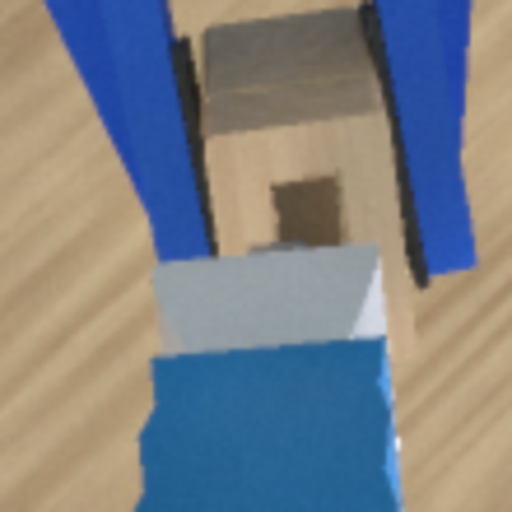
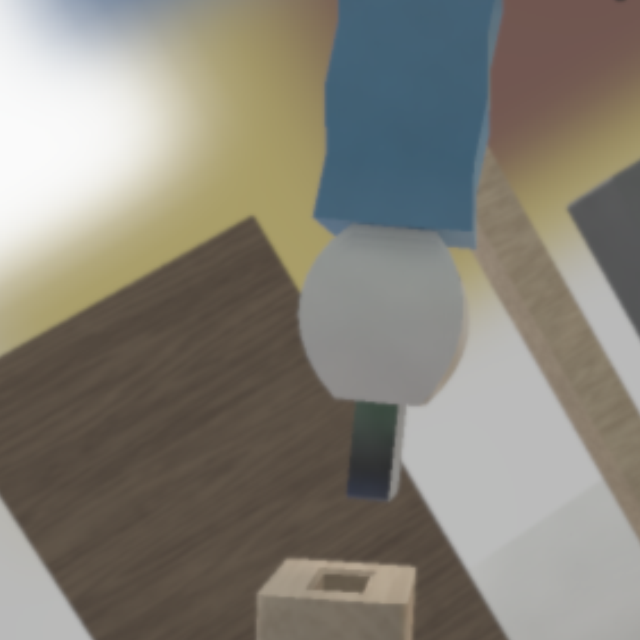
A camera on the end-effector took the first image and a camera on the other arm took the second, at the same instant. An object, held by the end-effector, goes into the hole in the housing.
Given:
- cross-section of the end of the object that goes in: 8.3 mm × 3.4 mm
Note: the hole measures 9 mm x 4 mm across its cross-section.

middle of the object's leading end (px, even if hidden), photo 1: (284, 305)
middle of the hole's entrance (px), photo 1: (312, 250)
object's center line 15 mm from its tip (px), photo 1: (281, 408)
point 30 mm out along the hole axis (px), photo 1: (338, 441)
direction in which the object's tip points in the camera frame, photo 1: [0.00, -0.36, 0.93]
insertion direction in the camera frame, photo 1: [-0.04, -0.33, 0.94]
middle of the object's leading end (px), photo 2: (372, 495)
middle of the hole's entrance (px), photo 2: (342, 579)
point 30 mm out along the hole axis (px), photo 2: (360, 206)
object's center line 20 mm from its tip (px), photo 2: (397, 247)
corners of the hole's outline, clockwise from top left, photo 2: (324, 568), (370, 571), (361, 592), (311, 588)
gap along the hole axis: 7.0 mm
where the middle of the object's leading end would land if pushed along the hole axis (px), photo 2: (368, 579)
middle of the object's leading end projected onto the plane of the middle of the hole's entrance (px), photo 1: (280, 265)
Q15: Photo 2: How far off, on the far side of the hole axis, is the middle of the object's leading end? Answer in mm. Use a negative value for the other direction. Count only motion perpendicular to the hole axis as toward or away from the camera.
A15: +0.5
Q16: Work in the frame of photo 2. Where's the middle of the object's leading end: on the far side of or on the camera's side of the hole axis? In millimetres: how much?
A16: 0.5 mm to the far side
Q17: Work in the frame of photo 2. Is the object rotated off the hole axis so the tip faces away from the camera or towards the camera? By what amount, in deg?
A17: 1° towards
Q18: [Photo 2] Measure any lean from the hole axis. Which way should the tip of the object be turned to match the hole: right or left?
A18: Right
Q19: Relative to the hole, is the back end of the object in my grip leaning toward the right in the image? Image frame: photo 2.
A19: Yes
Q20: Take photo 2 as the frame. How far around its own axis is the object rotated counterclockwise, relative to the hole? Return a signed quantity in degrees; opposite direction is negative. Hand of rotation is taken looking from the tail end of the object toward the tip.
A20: -2
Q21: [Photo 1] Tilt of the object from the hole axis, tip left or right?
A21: right
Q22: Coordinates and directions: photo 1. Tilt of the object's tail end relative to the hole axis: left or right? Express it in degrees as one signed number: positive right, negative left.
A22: -3
